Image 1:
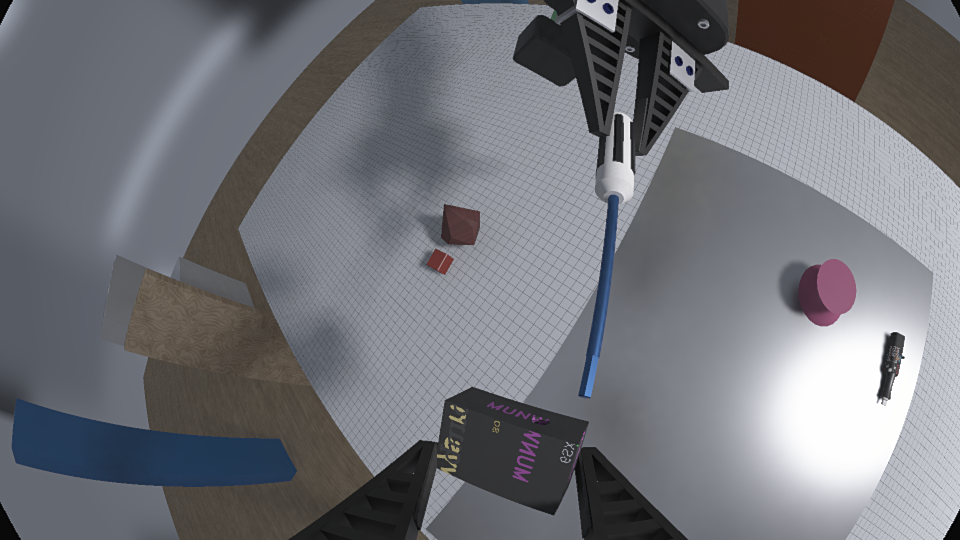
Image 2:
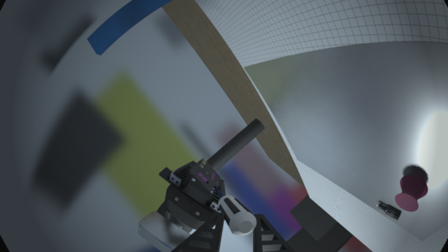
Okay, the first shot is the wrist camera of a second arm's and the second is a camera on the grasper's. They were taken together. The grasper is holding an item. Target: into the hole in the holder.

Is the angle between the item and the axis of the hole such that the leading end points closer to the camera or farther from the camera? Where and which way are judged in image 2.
farther
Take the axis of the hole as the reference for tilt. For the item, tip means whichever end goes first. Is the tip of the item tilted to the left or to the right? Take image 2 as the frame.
The tip is tilted to the left.
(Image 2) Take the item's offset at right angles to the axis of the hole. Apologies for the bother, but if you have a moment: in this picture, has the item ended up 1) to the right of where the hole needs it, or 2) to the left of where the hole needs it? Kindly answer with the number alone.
1
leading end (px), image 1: x=584, y=397
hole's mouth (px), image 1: x=540, y=420
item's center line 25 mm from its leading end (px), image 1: x=602, y=300
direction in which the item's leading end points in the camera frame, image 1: [-0.29, 0.85, -0.44]
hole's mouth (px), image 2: x=207, y=182
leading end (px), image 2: x=214, y=187
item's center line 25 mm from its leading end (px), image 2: x=218, y=192
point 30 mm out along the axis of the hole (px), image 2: x=200, y=197
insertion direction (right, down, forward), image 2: [0.12, -0.14, 0.98]
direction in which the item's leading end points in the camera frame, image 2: [-0.19, 0.22, 0.96]
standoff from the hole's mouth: 0.60 cm
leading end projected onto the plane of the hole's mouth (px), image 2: x=215, y=184
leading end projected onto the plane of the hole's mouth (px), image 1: x=578, y=420
